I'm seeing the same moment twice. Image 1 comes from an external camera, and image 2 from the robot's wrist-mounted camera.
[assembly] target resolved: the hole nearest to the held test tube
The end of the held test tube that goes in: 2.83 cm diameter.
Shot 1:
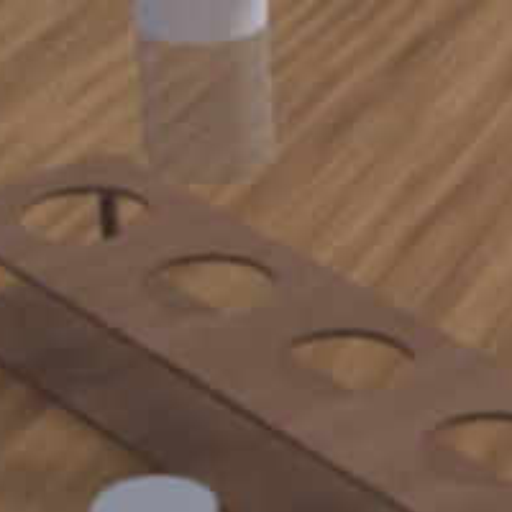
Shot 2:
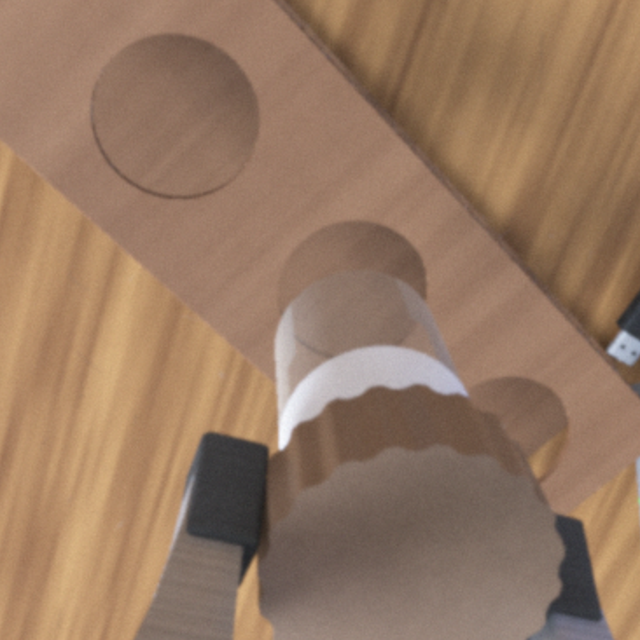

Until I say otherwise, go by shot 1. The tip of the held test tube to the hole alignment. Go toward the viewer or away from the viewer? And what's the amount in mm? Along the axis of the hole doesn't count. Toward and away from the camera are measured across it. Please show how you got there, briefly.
Shot 1: leading end at (209, 158), hole at (207, 284)
Shot 2: leading end at (356, 343), hole at (354, 293)
Let g be the gap along the axis, d the offset away from shot 1's camera, and s the offset to the right in shot 1
s ≈ 2.3 mm
In shot 1 it looks 27.5 mm out along the axis: 0.9 g + 0.45 d = 27.5
In shot 2 it looks 8.7 mm out along the axis: 0.38 g + 0.92 d - 0.1 s = 8.7
Solving: g = 32.4 mm, d = -3.7 mm
Answer: away, 3.7 mm
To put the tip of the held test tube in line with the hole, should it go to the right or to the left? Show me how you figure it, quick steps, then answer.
Leading end at (209, 158), hole at (207, 284)
Gap along the axis ≈ 32.6 mm
Pushed straight in, it lands at (218, 290)
Its miss has a component of 9.9 px to the right
Scale that way ≈ 4.36 px/mm
Offset = 9.9 / 4.36 = 2.3 mm
Answer: left
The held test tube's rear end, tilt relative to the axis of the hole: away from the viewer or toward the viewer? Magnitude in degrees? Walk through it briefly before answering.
Leading end at (209, 158)
30 mm back along its center line: (201, 27)
If it were straight, that would be at (201, 27)
The difference has a component of 0.0 px toward the viewer
At about 1.75 px/mm, that's 0.0 / 1.75 = 0.0 mm
Its rear end leans asin(0.0 / 30) = 0° that way
Answer: 0°
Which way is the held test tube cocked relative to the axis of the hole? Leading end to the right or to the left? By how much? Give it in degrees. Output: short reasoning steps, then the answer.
Leading end at (209, 158)
30 mm back along its center line: (201, 27)
If it were straight, that would be at (201, 27)
The difference has a component of 0.0 px to the right
At about 4.66 px/mm, that's 0.0 / 4.66 = 0.0 mm
Its rear end leans asin(0.0 / 30) = 0° that way
Answer: 0°
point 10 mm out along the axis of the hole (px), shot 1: (205, 244)
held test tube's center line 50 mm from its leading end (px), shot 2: (394, 504)
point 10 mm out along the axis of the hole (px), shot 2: (358, 311)
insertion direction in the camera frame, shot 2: [-0.11, -0.38, 0.92]
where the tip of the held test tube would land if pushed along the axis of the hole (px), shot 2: (340, 278)
